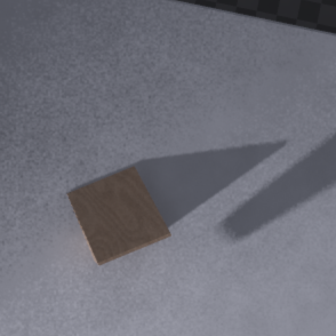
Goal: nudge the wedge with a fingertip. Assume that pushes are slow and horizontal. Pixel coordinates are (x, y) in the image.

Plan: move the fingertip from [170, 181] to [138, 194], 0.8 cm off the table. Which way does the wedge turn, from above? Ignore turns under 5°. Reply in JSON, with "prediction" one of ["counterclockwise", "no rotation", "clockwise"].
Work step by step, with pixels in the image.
In the image, it goes mostly left.
The center of mass is at [120, 223].
The push's line passes above the center of mass.
Pushing left, above the center of mass, turns it counterclockwise.
Answer: {"prediction": "counterclockwise"}
